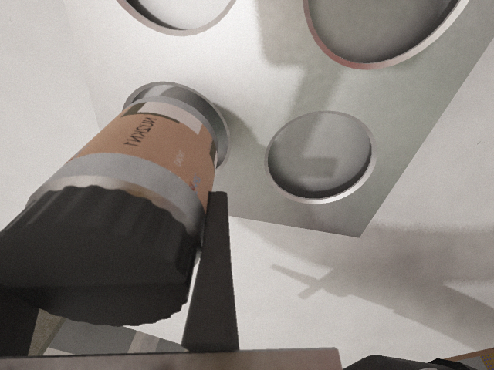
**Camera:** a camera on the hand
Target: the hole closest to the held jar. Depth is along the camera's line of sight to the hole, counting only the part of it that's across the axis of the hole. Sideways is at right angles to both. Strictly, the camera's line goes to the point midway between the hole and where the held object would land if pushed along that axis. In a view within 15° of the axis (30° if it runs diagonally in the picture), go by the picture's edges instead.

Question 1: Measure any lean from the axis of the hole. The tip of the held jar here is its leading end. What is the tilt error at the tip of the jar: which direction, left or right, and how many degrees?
Left, 4°
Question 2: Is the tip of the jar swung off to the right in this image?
No.
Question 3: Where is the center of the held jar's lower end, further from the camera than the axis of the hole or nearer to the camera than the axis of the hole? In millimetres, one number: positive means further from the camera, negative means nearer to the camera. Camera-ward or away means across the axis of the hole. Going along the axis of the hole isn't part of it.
-4.9
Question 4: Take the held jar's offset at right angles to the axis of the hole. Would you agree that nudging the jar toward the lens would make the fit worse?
Yes
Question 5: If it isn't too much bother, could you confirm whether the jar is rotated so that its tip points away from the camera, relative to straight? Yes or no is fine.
Yes
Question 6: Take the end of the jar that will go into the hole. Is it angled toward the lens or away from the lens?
Away from the lens
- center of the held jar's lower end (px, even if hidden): (169, 144)
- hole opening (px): (176, 139)
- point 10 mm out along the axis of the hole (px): (170, 148)
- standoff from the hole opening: 14.1 mm
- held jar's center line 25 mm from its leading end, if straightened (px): (148, 173)
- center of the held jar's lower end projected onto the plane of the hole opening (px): (179, 131)
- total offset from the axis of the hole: 5.0 mm
